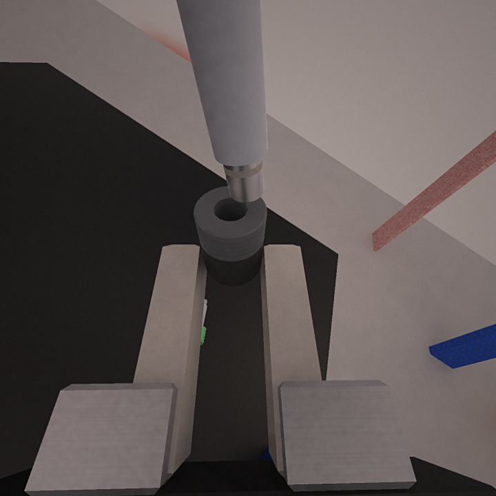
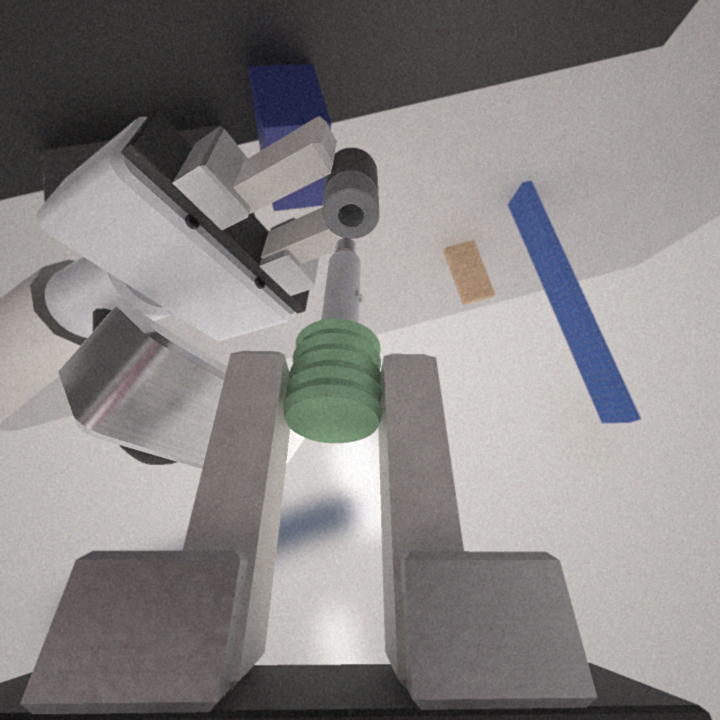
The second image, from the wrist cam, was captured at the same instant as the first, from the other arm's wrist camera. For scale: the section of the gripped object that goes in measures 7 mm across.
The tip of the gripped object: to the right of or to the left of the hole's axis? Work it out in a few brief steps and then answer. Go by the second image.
Tip at (346, 247), hole at (351, 216)
Gap along the axis ≈ 8.2 mm
Pushed straight in, it lands at (346, 230)
Its miss has a component of 3.9 px left
Scale that way ≈ 3.24 px/mm
Offset = 3.9 / 3.24 = 1.2 mm
Answer: Left
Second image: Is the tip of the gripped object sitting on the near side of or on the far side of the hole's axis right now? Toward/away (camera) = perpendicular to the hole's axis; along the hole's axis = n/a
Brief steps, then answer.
The second image: tip at (346, 247), hole at (351, 216)
The first image: tip at (247, 191), hole at (230, 208)
Let g be the gap along the axis, d the offset away from the second image's camera, and s the offset to the right in the second image
s ≈ -1.2 mm
In the second image it looks 8.9 mm out along the axis: 0.58 g + 0.81 d + 0.01 s = 8.9
In the first image it looks 3.2 mm out along the axis: 0.72 g - 0.4 d + 0.57 s = 3.2
Solving: g = 8.2 mm, d = 5.1 mm
Answer: Far side
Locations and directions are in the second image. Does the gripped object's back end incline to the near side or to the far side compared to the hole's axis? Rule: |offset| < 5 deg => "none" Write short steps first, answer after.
If it were straight, the gripped object would be seen about 40° from end-on
It's seen about 32° from end-on
Its back end leans 40 - 32 = 8° to the near side, so its tip points to the far side
Answer: Near side
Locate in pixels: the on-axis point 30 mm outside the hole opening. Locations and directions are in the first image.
(221, 47)
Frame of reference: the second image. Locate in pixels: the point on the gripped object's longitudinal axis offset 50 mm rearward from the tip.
(335, 383)
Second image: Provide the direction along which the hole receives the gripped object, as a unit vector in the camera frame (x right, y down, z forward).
[0.00, -0.84, 0.54]
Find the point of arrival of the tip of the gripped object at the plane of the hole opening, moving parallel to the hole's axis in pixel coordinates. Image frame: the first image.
(246, 219)
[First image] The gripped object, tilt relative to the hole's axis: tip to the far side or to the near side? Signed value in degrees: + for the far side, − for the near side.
-3
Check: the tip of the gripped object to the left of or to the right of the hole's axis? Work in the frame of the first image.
Right
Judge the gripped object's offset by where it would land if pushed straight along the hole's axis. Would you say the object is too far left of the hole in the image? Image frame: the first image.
No
